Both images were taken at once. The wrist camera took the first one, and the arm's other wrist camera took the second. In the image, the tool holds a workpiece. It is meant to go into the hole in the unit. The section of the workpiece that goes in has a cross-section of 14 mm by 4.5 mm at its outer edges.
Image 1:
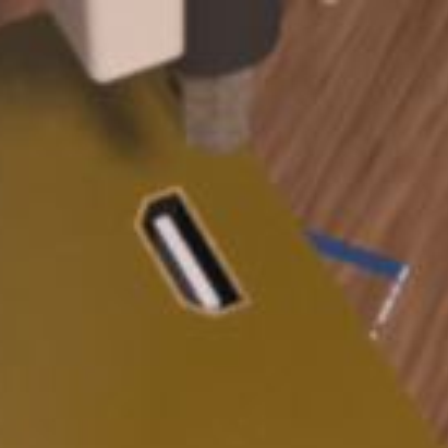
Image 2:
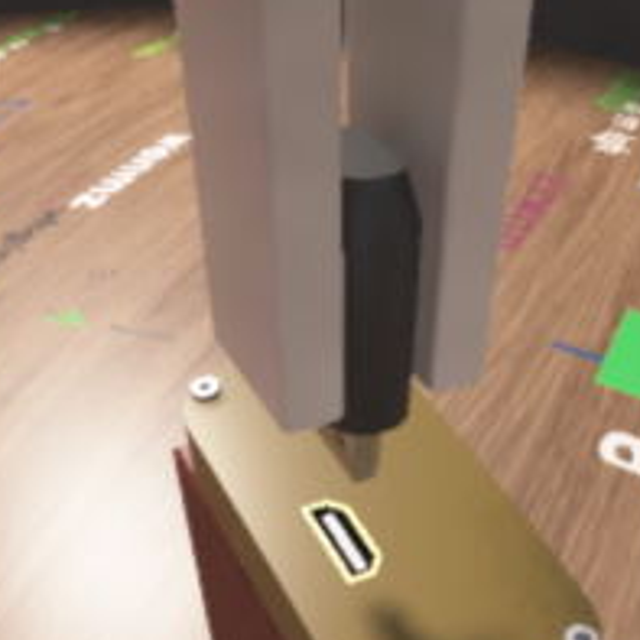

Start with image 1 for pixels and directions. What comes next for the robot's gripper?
It's lined up and straight, so guide it straight in.
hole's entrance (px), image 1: (185, 254)
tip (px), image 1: (183, 95)
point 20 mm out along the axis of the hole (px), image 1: (185, 66)
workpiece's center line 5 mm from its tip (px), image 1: (183, 40)
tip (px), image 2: (345, 445)
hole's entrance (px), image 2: (344, 537)
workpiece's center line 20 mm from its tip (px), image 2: (346, 313)
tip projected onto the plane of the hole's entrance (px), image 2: (345, 537)
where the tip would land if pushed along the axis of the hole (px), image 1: (184, 254)
